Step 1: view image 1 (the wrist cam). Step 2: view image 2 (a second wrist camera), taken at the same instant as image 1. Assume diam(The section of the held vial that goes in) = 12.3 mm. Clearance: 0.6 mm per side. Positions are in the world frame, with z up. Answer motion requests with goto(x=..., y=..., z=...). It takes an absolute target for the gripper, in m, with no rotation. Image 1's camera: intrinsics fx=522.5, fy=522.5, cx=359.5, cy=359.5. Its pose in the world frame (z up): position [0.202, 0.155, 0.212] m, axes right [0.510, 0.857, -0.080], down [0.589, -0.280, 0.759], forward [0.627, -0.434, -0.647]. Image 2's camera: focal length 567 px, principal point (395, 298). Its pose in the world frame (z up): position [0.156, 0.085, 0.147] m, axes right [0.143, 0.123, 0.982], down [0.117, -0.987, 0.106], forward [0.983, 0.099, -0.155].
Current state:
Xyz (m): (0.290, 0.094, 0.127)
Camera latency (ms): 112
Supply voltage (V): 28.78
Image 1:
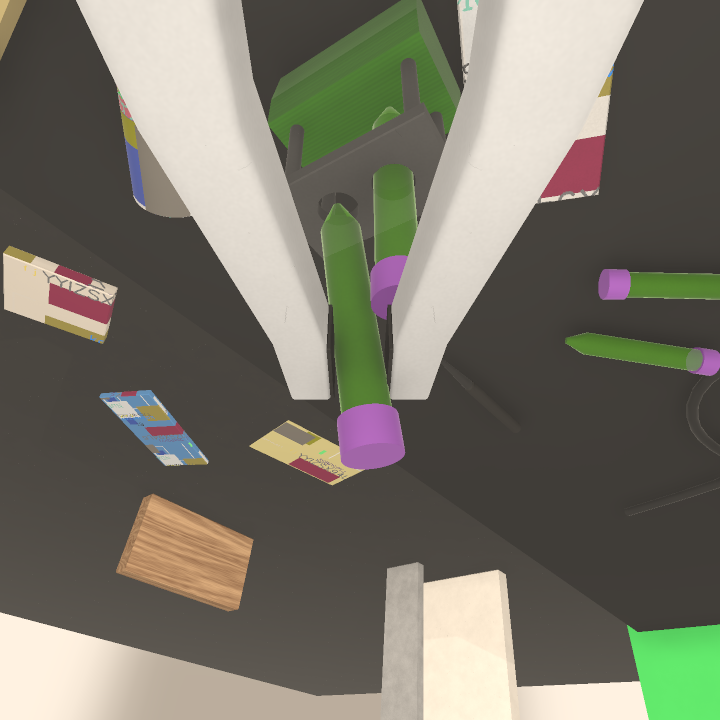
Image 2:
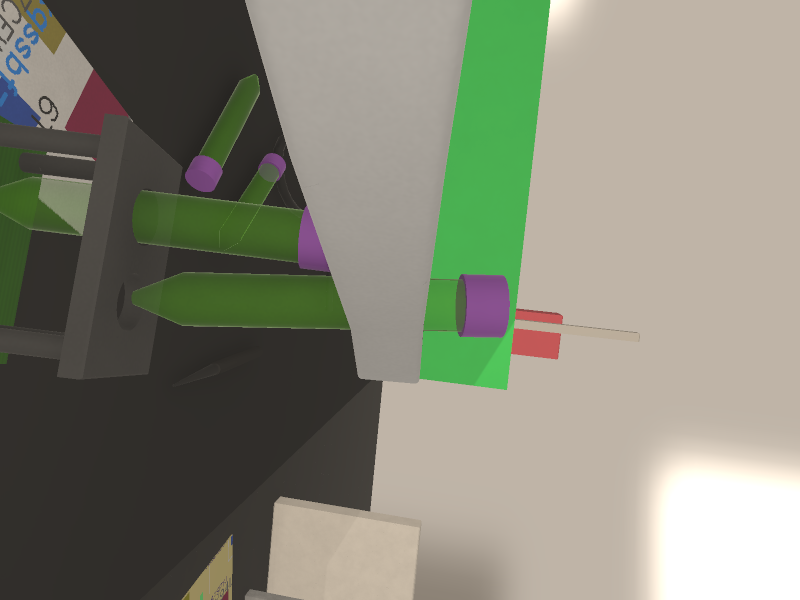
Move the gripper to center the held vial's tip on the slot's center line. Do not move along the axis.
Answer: goto(x=0.292, y=0.093, z=0.127)
